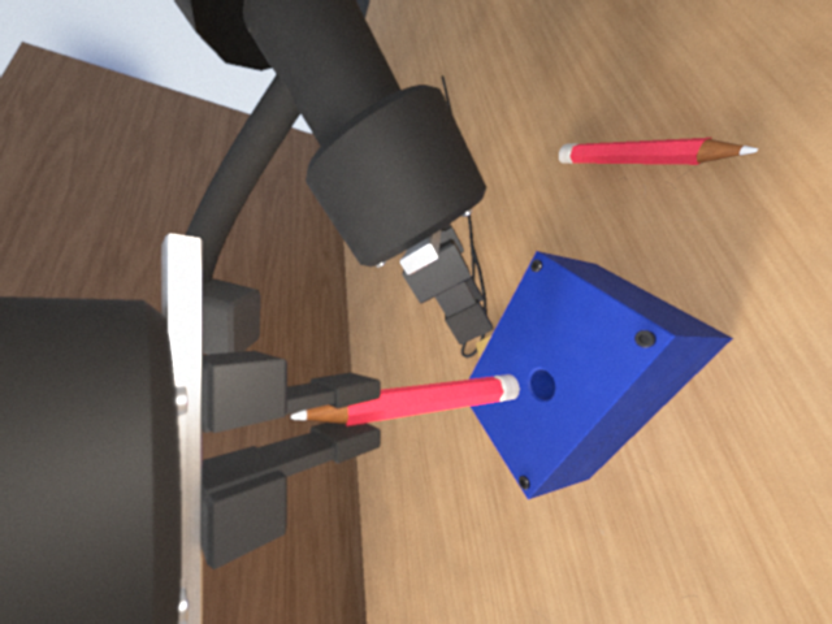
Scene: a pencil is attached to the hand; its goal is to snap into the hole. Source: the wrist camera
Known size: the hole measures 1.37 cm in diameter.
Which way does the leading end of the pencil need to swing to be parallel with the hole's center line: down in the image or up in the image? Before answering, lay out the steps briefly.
Leading end at (511, 386)
50 mm back along its center line: (405, 401)
If it were straight, that would be at (407, 395)
The difference has a component of 6.0 px down in the image
At about 2.93 px/mm, that's 6.0 / 2.93 = 2.0 mm
Its back end leans asin(2.0 / 50) = 2° that way, so its leading end points up in the image
Final answer: Down
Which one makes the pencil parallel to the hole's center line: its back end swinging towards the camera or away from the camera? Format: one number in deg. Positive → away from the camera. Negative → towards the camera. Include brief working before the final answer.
Leading end at (511, 386)
50 mm back along its center line: (405, 401)
If it were straight, that would be at (407, 395)
The difference has a component of 2.9 px away from the camera
At about 1.21 px/mm, that's 2.9 / 1.21 = 2.4 mm
Its back end leans asin(2.4 / 50) = 3° that way, so its leading end points towards the camera
Final answer: -3
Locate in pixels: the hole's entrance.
(540, 384)
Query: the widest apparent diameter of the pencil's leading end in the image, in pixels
20 px
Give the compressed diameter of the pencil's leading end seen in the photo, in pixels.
13 px
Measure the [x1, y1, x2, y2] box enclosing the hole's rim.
[528, 369, 554, 400]
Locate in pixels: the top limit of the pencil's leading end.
(510, 376)
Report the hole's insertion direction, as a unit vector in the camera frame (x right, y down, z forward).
[0.88, 0.05, 0.47]
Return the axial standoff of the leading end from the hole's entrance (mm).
16.9 mm
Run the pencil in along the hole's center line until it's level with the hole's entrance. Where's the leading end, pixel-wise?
(539, 384)
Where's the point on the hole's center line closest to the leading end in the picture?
(513, 386)
